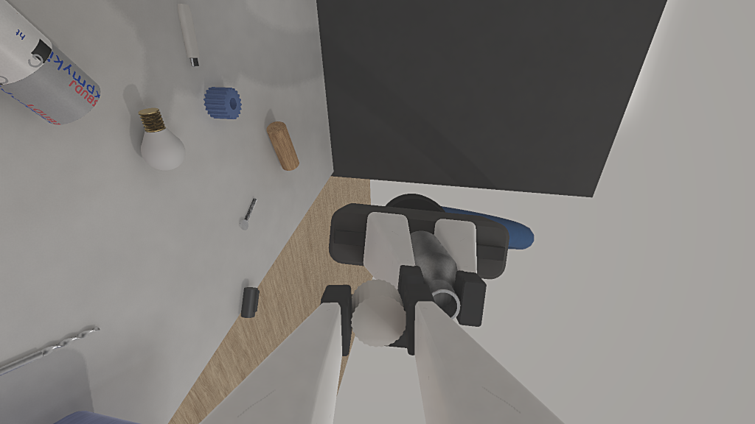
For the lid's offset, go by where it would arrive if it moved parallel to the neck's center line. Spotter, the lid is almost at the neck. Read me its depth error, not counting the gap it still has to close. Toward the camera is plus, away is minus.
+5.0 mm
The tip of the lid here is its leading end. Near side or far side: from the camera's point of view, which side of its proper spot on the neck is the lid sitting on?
Near side
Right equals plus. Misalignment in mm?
-24.2 mm
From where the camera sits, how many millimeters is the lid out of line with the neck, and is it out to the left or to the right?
24.2 mm, to the left
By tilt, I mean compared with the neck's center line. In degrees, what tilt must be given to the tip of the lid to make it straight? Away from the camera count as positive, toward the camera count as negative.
+7°
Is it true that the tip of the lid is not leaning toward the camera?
No
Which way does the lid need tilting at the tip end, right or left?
Right
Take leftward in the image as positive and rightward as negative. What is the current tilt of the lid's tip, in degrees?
6°
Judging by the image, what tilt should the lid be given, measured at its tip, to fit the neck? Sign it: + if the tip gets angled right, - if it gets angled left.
6°
